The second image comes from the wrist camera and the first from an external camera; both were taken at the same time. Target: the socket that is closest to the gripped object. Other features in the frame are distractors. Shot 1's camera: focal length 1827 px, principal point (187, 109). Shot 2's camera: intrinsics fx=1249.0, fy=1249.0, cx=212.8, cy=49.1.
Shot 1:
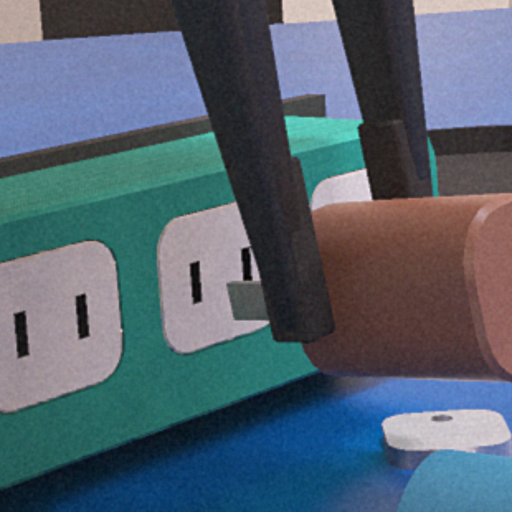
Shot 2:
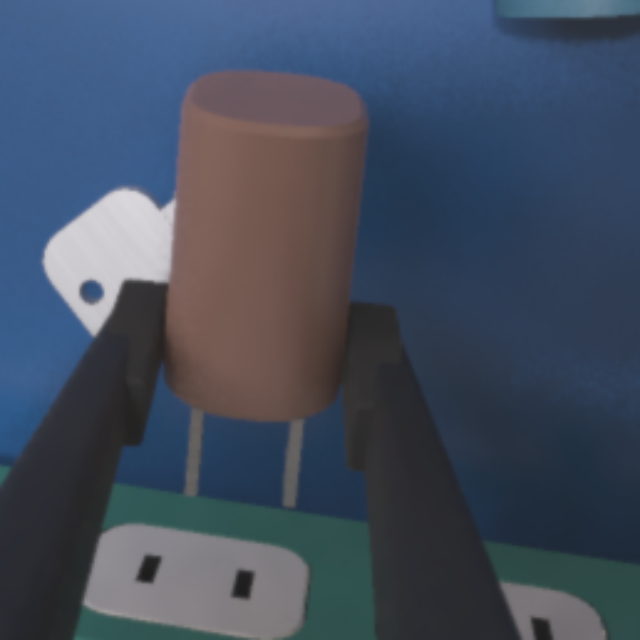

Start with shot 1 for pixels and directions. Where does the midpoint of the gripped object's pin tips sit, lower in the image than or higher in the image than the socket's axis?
Lower
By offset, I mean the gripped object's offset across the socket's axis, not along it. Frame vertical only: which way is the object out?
Toward the bottom
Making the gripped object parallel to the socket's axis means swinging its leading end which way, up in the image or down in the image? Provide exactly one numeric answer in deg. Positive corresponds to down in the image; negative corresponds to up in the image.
-6
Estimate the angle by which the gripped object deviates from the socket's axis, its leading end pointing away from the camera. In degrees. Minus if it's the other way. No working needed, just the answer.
+2
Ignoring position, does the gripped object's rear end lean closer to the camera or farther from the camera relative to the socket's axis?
Closer
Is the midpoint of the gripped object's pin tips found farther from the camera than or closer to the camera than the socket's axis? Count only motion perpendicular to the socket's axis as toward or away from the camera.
Closer
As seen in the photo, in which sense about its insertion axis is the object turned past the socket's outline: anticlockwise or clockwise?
anticlockwise
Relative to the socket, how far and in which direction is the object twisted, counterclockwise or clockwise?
It's twisted 5° counterclockwise.
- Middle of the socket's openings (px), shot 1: (221, 275)
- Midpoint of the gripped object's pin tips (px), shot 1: (257, 289)
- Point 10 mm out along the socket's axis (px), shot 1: (264, 280)
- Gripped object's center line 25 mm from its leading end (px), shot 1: (372, 288)
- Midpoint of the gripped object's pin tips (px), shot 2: (240, 489)
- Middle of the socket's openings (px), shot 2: (195, 576)
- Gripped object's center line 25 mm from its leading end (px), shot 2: (256, 312)
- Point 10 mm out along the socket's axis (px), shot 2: (202, 504)
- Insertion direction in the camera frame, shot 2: [-0.09, 0.99, 0.11]
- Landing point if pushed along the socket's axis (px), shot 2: (231, 581)
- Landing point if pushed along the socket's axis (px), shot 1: (202, 281)
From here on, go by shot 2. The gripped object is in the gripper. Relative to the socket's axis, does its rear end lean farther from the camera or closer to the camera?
Closer
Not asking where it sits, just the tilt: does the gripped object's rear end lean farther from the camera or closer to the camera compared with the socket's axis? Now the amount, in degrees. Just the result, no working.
6° closer
